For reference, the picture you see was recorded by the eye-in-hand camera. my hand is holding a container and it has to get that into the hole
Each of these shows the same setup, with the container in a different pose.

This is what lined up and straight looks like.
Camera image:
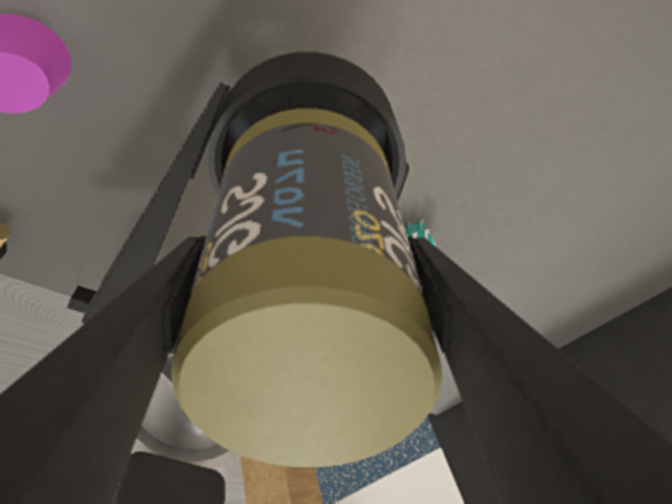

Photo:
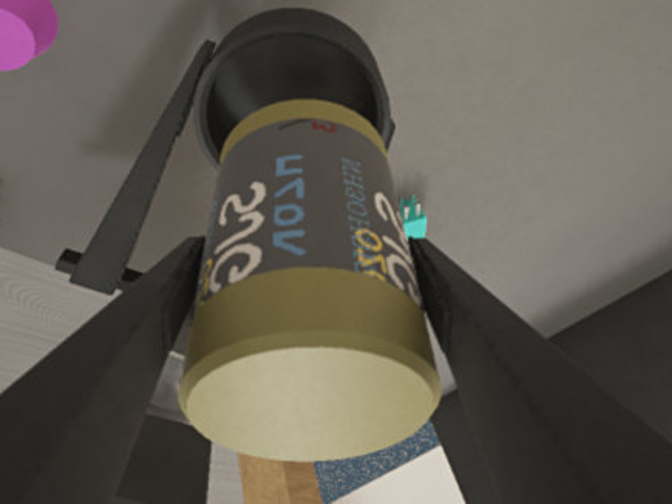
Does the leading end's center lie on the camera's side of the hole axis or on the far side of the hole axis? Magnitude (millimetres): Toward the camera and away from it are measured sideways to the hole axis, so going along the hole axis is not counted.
7.9 mm to the far side
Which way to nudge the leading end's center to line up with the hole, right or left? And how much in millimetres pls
4.6 mm left
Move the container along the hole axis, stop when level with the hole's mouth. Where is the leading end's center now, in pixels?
[304, 142]
